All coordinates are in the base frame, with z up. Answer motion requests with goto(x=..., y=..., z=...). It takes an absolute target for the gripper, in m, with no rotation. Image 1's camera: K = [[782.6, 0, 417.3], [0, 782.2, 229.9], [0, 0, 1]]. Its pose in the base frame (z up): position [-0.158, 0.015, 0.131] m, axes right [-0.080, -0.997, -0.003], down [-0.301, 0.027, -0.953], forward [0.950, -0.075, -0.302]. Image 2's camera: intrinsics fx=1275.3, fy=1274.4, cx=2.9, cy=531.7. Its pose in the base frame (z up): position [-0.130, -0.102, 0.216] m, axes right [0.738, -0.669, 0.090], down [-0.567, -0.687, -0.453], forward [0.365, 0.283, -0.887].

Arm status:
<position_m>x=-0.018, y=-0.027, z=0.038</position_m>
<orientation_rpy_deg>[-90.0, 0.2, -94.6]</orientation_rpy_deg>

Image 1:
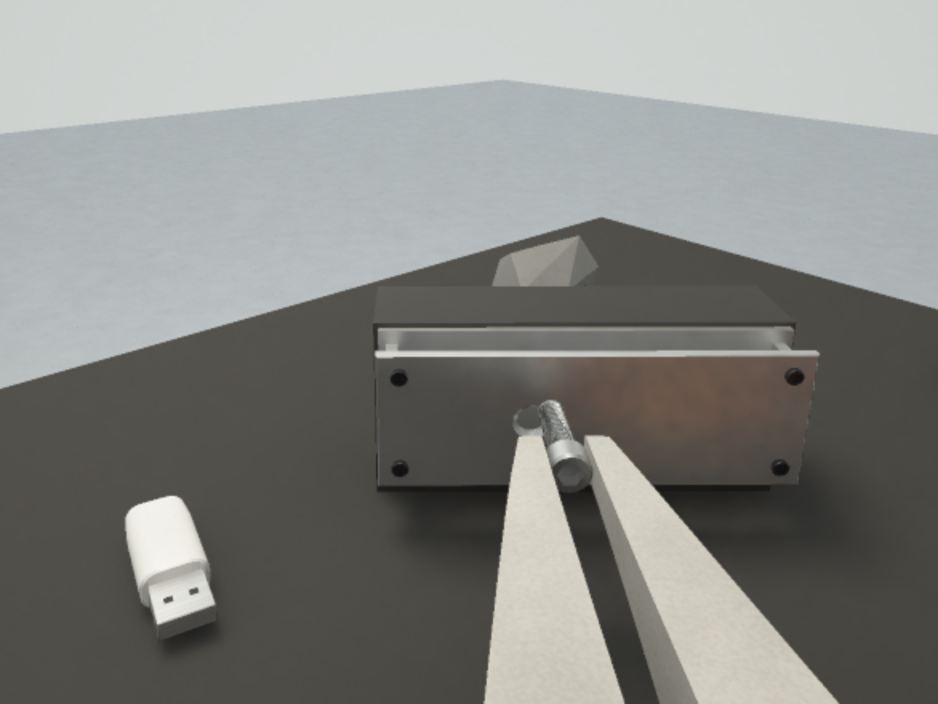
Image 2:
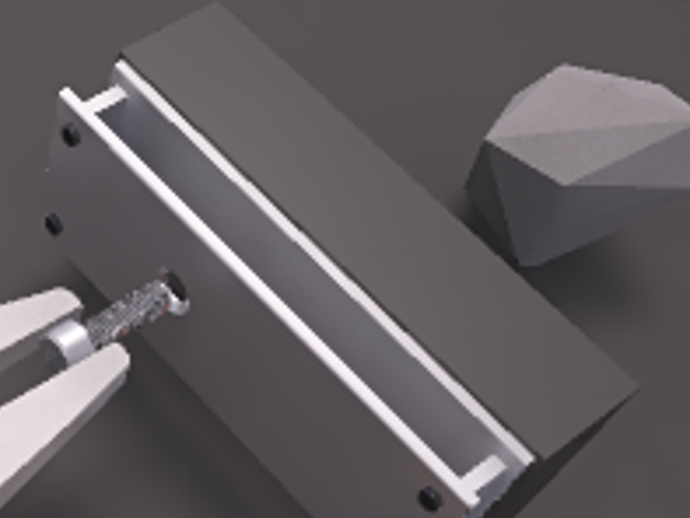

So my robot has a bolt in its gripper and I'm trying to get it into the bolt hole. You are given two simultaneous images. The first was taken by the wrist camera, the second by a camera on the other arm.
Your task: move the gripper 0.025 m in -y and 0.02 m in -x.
goto(x=-0.038, y=-0.052, z=0.038)
